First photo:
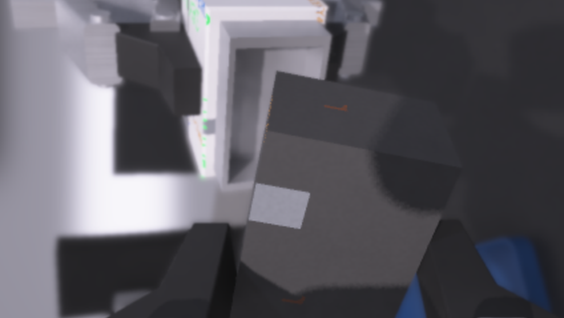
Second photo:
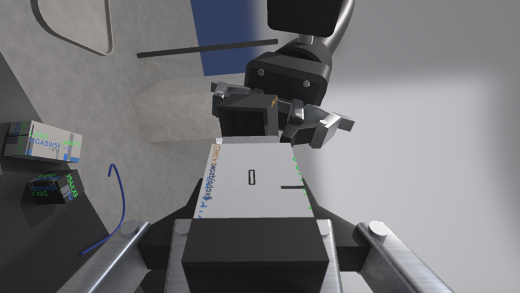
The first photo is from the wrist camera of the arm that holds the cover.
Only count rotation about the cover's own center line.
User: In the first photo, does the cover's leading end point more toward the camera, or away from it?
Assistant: away
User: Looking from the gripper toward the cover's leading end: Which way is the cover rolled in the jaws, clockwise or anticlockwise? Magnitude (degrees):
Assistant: clockwise, 14°
